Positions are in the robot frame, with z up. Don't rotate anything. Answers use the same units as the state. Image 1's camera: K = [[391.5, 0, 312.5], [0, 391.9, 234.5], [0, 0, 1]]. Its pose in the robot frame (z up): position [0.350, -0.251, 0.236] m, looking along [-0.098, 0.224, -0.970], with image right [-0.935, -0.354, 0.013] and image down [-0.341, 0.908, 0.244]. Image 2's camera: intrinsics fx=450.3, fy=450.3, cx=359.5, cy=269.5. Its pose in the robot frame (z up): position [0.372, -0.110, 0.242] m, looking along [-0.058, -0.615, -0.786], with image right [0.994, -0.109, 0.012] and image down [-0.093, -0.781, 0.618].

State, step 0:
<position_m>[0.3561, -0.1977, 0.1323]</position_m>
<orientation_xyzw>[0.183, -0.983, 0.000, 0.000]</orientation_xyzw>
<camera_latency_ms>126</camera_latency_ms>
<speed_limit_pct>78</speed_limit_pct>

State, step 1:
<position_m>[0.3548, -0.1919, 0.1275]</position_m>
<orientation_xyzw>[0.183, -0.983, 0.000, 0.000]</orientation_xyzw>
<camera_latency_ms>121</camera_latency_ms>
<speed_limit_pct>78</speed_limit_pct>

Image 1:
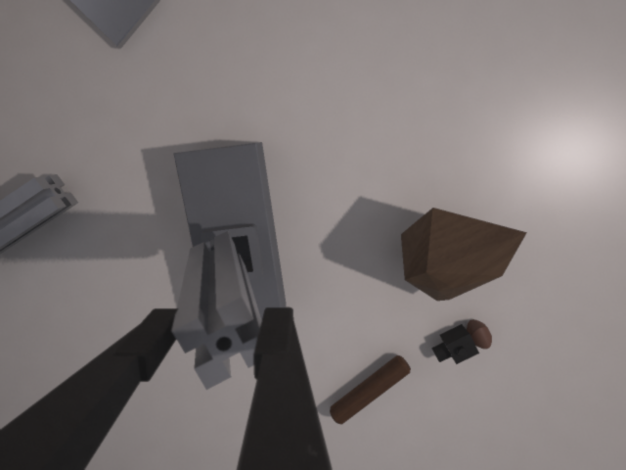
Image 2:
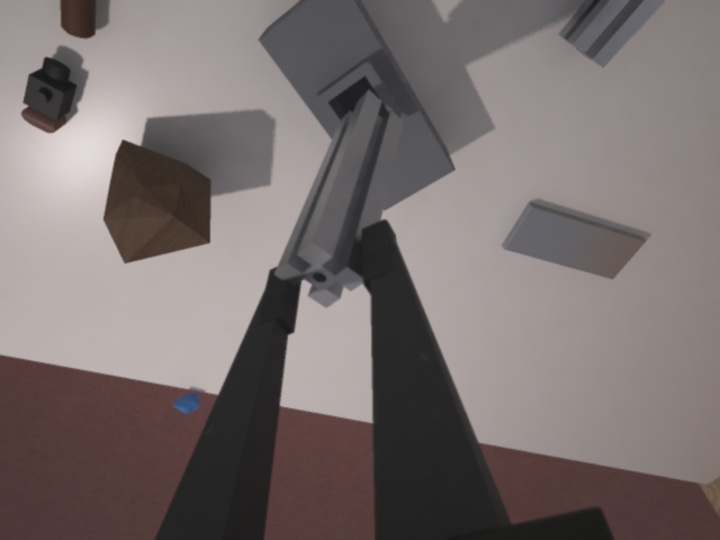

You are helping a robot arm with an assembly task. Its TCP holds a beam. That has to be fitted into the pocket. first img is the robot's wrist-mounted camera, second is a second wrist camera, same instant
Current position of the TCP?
[0.3548, -0.1919, 0.1275]
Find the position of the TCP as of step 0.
[0.3561, -0.1977, 0.1323]
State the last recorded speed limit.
78%
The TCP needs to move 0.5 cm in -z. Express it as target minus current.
[0.0000, 0.0000, -0.0050]
